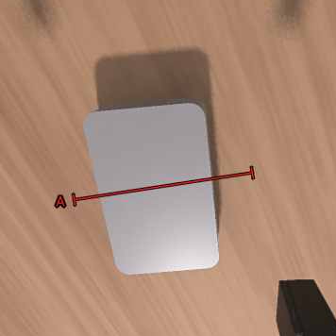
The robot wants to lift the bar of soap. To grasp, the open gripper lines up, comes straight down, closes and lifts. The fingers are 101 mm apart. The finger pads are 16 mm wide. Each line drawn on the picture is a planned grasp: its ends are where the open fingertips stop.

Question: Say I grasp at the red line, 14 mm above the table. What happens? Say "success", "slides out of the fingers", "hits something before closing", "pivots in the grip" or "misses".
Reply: success
